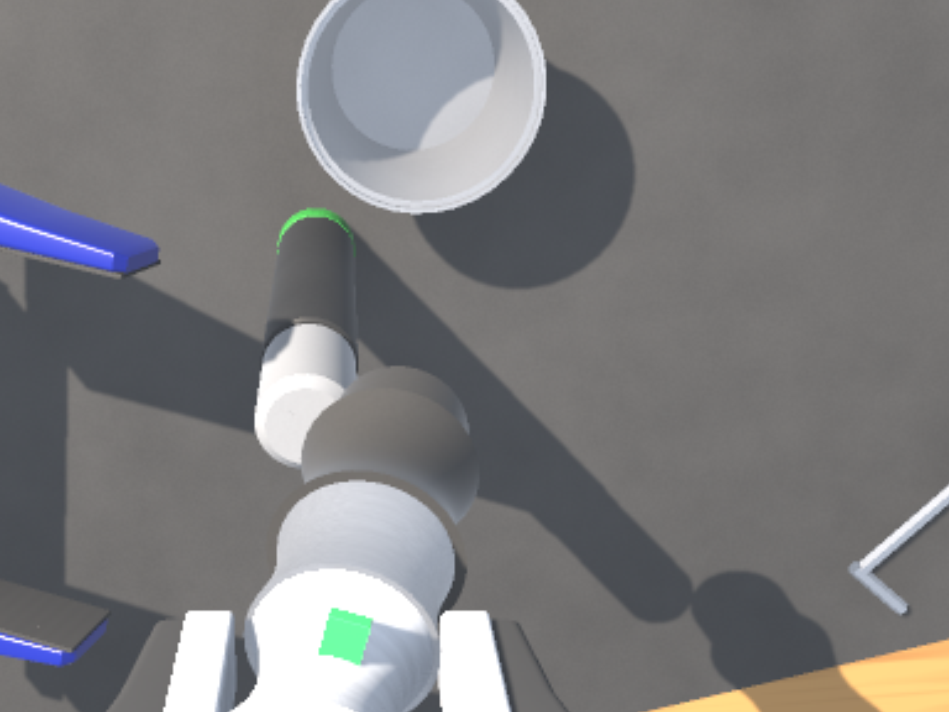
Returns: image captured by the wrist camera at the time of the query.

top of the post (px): (306, 426)

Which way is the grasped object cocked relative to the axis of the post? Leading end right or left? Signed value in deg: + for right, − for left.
10

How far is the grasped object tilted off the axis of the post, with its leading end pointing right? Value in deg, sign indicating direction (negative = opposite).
10
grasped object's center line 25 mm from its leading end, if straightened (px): (408, 490)
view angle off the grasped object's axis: 28 deg

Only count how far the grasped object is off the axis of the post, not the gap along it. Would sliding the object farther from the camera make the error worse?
No
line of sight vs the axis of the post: 24 deg
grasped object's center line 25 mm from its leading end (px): (381, 498)
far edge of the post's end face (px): (307, 463)
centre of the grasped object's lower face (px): (400, 426)
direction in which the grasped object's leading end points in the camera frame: [0.17, -0.44, 0.88]
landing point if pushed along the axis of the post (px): (399, 417)
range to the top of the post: 23.0 cm

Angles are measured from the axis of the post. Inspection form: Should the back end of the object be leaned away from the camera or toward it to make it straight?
The back end should be leaned 4° toward the camera.

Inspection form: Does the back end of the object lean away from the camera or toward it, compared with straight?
The back end leans 4° away from the camera.
